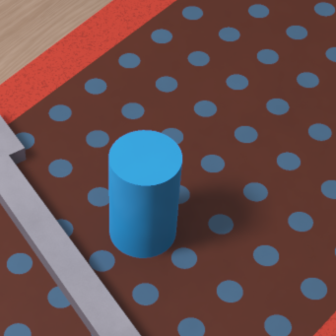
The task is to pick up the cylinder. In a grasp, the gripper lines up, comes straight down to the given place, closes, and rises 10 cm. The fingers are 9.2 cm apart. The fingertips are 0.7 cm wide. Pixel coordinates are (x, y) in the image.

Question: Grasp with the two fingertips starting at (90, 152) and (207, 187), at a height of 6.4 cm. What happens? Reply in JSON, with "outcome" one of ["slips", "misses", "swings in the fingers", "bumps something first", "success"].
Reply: {"outcome": "success"}
